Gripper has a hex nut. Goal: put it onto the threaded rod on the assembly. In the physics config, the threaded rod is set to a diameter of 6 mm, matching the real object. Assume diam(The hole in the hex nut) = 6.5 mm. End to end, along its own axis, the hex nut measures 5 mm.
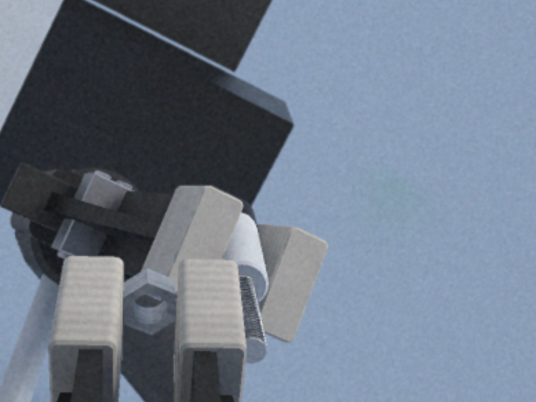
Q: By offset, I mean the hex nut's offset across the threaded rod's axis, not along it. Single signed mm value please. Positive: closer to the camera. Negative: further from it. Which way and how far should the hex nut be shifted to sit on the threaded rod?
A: -14.4
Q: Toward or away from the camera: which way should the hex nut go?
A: Away from the camera
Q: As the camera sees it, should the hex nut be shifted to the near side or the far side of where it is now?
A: the far side
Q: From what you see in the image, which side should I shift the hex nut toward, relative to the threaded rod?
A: The right
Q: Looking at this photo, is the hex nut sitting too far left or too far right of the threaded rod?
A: It's sitting too far left.
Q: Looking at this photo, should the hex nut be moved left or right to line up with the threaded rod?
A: It should be moved right.
